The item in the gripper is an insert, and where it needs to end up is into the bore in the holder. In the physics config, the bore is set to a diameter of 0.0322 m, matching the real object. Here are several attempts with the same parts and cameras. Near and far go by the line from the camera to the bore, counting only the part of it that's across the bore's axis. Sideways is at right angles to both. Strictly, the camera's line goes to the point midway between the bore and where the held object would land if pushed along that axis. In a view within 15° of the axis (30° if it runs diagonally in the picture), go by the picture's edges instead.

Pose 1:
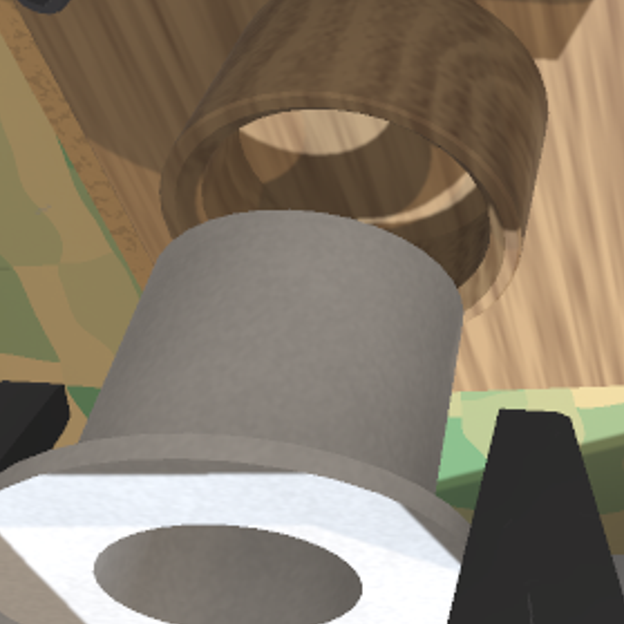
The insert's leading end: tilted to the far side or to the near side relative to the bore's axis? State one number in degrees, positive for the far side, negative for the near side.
-3.4
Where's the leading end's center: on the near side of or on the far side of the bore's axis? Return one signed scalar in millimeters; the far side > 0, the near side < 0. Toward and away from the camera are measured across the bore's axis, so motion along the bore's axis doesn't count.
2.7
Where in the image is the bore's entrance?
[342, 230]
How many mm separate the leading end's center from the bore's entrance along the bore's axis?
8.7 mm

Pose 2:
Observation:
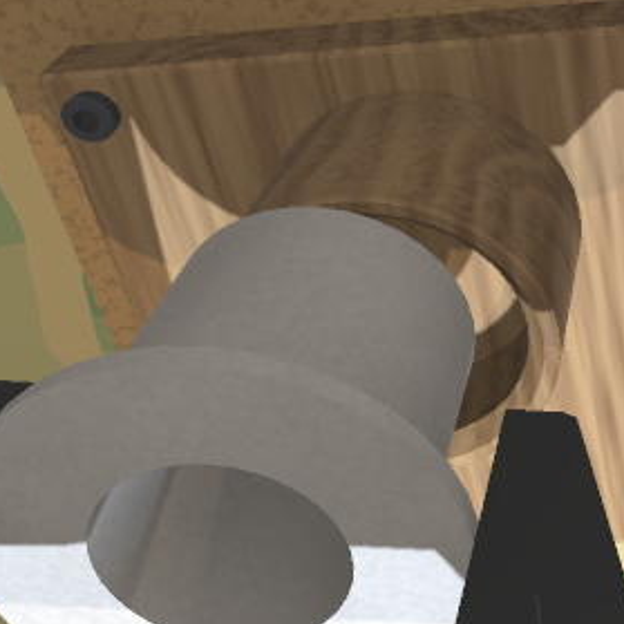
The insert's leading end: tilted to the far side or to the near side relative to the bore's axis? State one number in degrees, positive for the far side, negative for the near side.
0.0
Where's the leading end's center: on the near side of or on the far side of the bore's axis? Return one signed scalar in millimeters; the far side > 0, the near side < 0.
-1.6
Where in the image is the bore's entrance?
[380, 347]
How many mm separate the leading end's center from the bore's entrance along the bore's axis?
1.7 mm

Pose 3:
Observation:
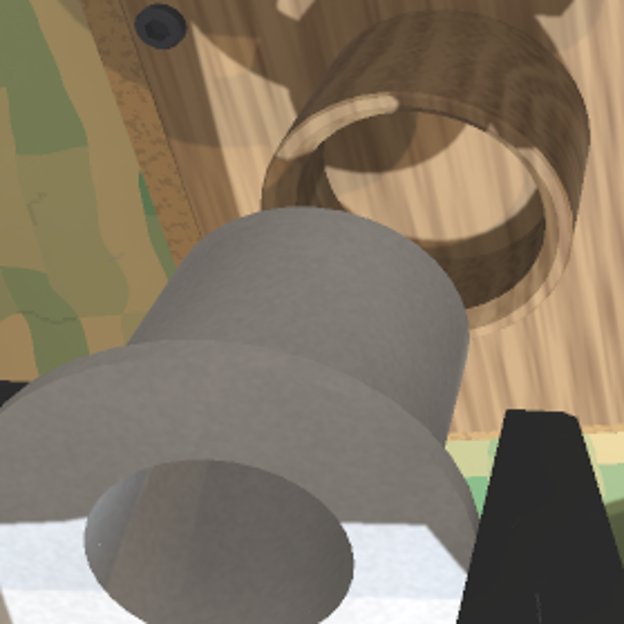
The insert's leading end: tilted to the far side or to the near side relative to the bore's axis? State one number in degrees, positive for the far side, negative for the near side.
2.7
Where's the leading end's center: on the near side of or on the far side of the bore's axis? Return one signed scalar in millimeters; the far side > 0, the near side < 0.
-1.4
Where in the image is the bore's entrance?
[417, 226]
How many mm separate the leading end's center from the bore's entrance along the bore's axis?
22.7 mm

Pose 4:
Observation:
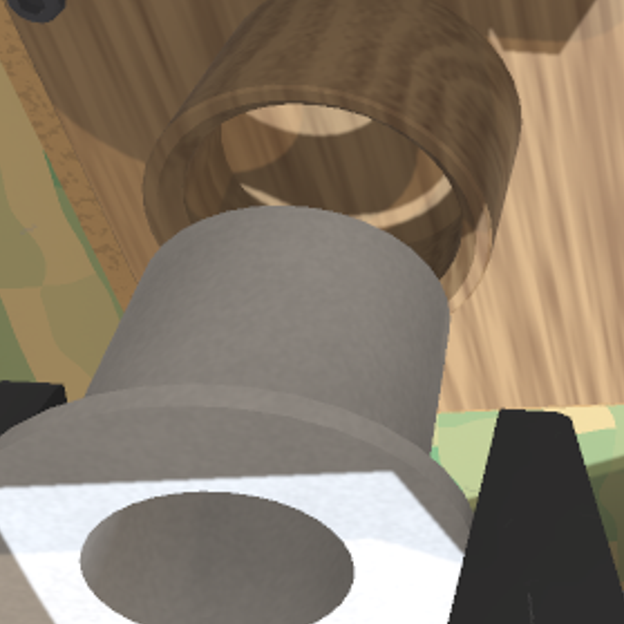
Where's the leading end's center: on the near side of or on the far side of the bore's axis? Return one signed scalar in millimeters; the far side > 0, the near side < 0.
1.2
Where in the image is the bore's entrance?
[318, 226]
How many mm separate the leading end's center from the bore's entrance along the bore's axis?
11.9 mm

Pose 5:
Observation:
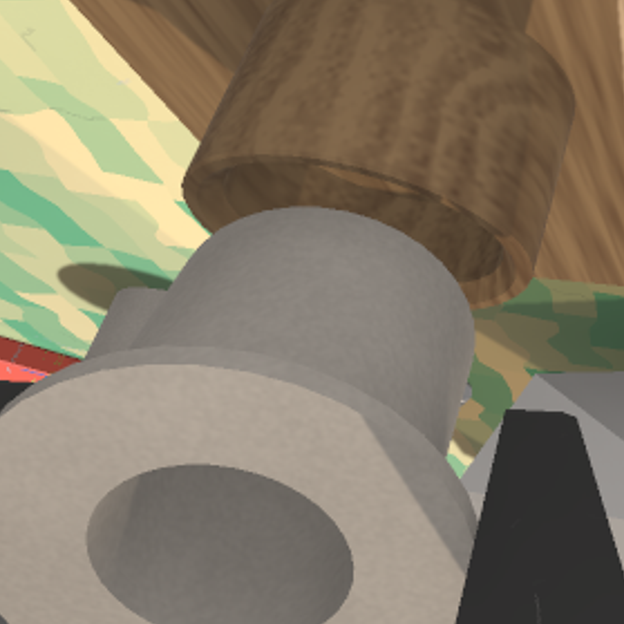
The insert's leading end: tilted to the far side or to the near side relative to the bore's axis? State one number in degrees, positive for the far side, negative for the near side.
28.9
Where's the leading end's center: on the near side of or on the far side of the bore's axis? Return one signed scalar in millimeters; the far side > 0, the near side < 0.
0.0
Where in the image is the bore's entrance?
[359, 242]
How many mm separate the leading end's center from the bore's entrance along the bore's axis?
10.2 mm

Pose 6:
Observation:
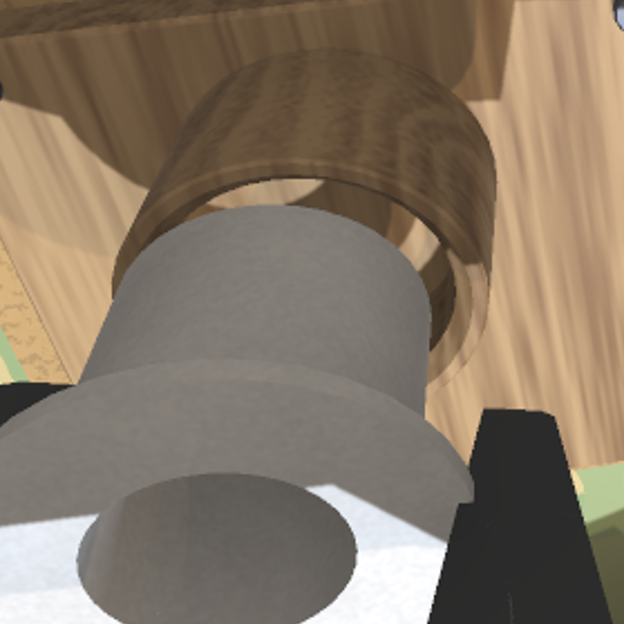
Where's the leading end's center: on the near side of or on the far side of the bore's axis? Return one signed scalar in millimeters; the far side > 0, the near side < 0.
-0.3
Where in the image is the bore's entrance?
[306, 306]
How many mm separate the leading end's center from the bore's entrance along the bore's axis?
3.4 mm

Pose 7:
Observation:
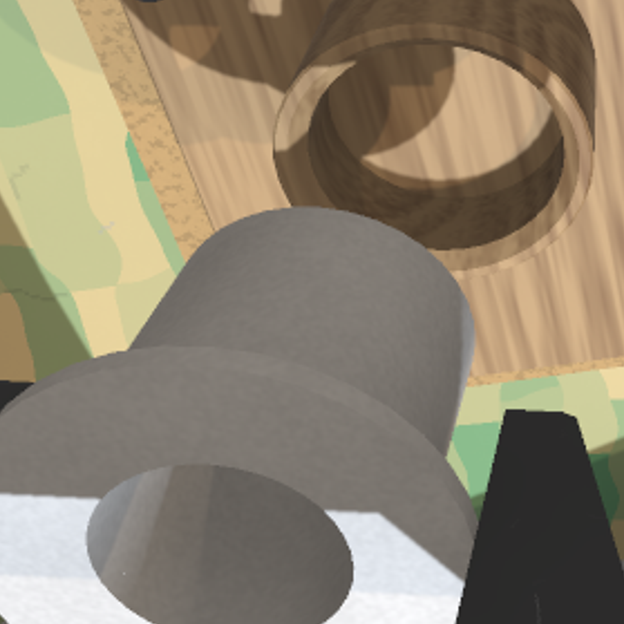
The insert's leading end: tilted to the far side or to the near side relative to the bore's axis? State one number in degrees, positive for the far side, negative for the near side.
1.5
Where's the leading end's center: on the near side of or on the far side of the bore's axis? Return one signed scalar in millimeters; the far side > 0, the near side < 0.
6.5
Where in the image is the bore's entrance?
[435, 162]
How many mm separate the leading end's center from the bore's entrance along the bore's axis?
24.3 mm

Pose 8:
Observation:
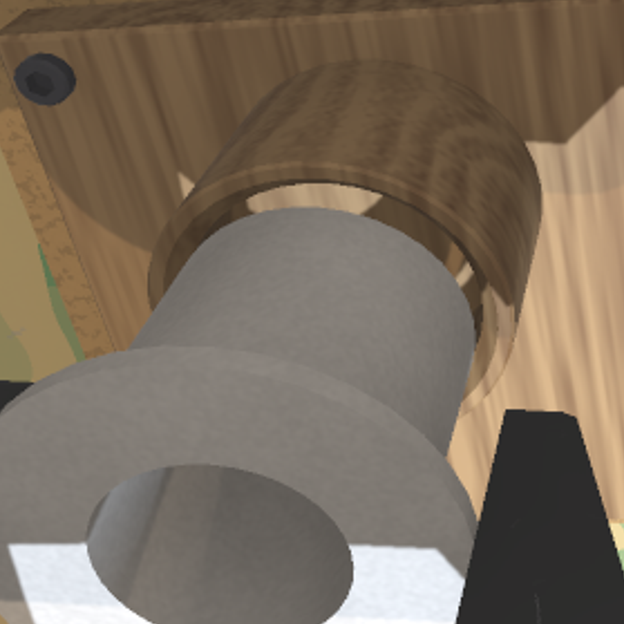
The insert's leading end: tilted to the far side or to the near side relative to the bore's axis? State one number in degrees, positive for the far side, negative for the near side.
0.0
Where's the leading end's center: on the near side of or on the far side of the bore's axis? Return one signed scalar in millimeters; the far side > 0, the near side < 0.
0.0
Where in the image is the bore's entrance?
[332, 316]
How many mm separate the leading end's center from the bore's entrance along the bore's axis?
2.0 mm
